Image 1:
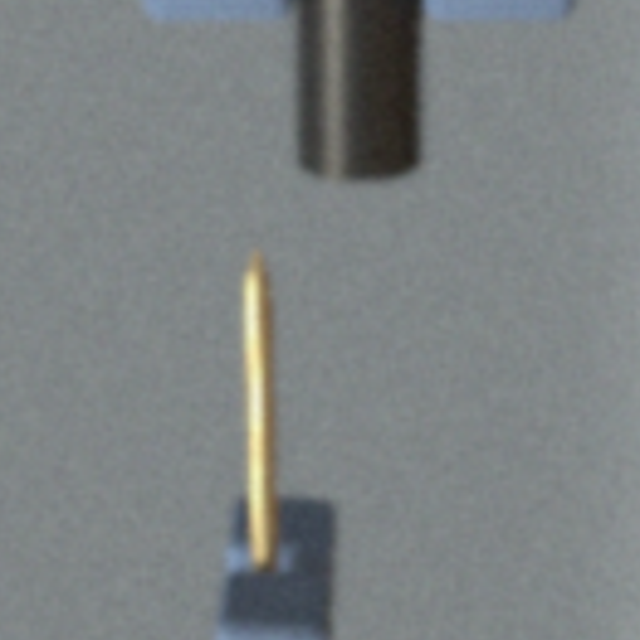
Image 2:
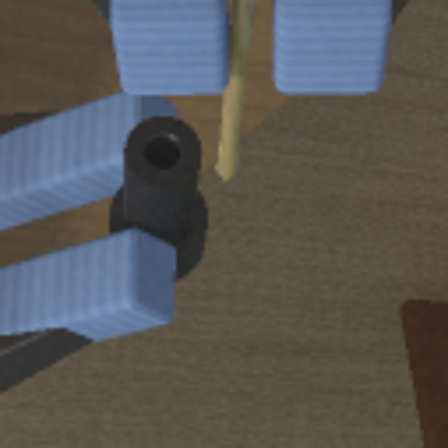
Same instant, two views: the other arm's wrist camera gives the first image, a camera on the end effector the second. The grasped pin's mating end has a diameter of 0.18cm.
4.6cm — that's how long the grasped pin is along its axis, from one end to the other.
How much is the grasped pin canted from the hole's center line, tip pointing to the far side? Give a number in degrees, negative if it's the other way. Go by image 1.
1
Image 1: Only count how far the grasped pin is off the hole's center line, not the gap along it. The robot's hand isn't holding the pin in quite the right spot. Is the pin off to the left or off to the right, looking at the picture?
It's off to the left.
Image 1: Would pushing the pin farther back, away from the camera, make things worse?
Yes
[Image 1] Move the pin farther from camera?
No
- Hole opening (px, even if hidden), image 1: (359, 160)
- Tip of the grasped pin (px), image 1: (256, 248)
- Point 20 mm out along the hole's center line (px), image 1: (360, 450)
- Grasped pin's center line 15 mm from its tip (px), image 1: (262, 456)
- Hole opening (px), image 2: (163, 150)
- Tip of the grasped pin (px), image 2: (225, 180)
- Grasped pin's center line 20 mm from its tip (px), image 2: (235, 83)
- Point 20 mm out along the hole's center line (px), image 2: (169, 58)
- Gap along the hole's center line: 8 mm
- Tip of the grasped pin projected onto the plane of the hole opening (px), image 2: (221, 214)
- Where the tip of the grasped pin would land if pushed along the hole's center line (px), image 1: (255, 130)
